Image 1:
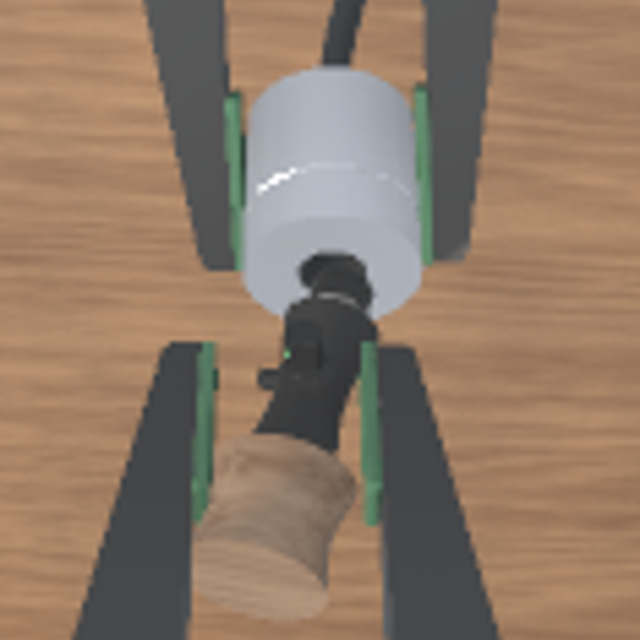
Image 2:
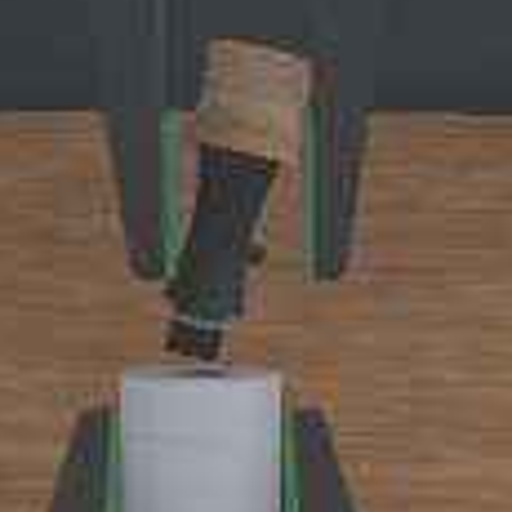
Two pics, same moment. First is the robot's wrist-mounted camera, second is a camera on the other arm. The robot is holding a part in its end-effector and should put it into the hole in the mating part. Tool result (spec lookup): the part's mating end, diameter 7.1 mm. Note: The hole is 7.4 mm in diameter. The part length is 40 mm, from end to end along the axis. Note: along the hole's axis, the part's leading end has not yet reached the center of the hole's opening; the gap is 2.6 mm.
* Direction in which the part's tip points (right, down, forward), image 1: [0.26, -0.70, 0.67]
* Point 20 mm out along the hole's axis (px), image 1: (333, 417)
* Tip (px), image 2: (190, 354)
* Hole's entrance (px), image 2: (201, 373)
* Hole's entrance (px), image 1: (332, 273)

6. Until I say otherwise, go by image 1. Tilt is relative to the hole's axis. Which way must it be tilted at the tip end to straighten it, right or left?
left

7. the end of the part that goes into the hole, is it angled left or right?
right
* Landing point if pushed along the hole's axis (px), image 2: (190, 373)
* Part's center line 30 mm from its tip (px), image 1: (276, 503)
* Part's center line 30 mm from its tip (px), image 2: (246, 127)
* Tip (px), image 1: (344, 286)
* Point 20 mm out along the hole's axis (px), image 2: (201, 218)

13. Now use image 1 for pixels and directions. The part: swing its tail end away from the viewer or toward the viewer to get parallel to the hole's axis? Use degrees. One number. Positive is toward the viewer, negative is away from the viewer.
-2
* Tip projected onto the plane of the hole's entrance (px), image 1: (344, 269)

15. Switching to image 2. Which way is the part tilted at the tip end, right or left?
Left

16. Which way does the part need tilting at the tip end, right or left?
Right
